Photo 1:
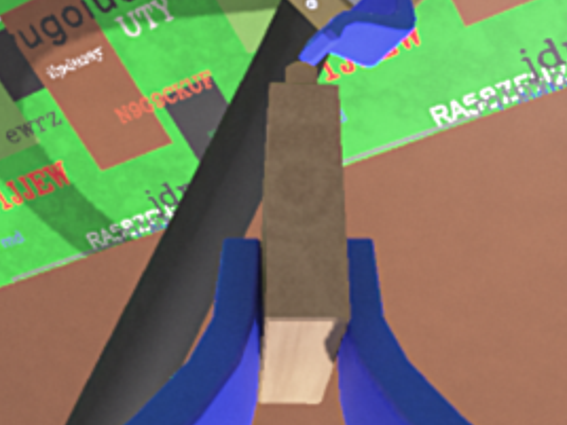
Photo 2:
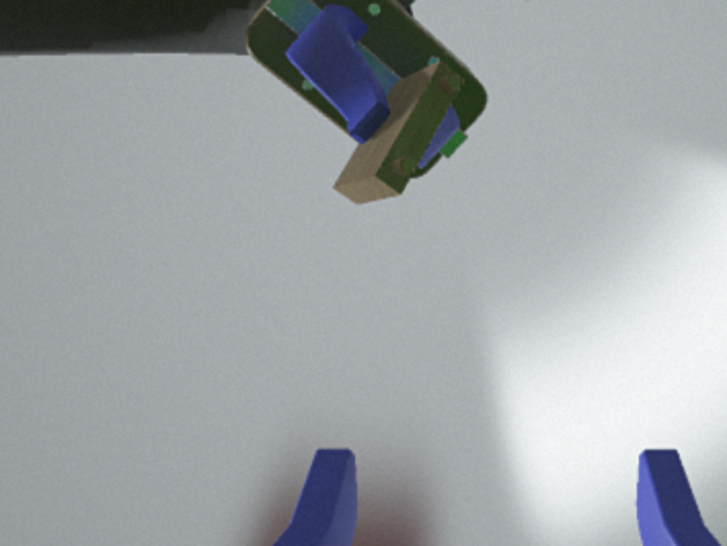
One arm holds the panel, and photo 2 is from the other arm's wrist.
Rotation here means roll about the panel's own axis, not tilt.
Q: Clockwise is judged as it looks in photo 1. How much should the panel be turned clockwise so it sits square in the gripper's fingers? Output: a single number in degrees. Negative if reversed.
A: -3
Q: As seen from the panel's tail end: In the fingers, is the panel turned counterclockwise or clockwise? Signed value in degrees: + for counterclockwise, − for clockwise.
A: -3
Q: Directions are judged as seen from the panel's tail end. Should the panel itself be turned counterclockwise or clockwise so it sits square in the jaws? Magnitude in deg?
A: counterclockwise, 3 degrees
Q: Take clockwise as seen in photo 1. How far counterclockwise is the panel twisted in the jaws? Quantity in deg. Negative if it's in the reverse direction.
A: -3
